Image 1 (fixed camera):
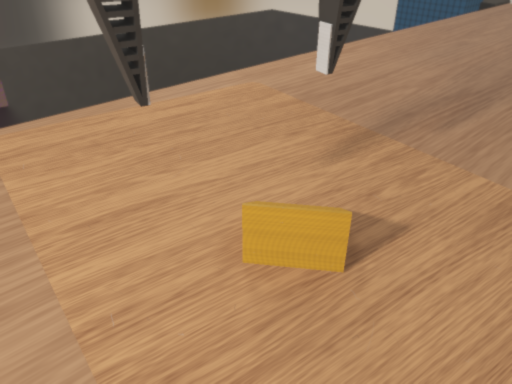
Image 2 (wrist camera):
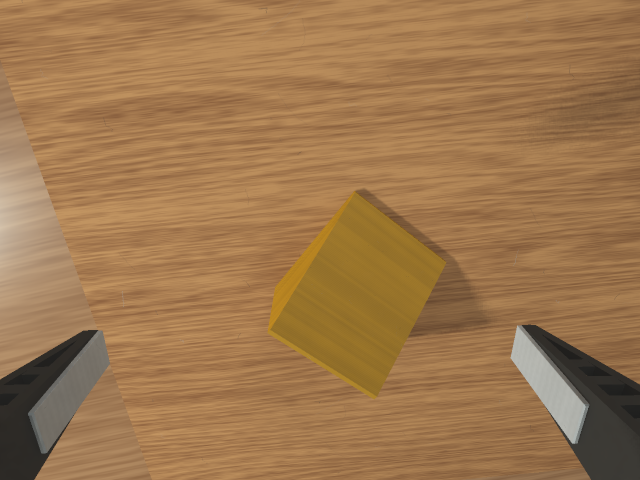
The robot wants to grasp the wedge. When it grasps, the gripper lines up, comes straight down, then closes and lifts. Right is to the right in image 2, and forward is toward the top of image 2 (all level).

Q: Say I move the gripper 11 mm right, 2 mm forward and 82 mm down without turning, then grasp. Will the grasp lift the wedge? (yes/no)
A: no

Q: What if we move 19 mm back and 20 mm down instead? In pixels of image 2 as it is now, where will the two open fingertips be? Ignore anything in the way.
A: (146, 357) and (475, 352)

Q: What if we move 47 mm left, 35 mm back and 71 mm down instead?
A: (89, 317) and (327, 315)

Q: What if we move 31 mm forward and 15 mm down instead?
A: (110, 216) and (507, 214)

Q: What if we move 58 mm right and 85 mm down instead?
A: (320, 232) and (551, 230)
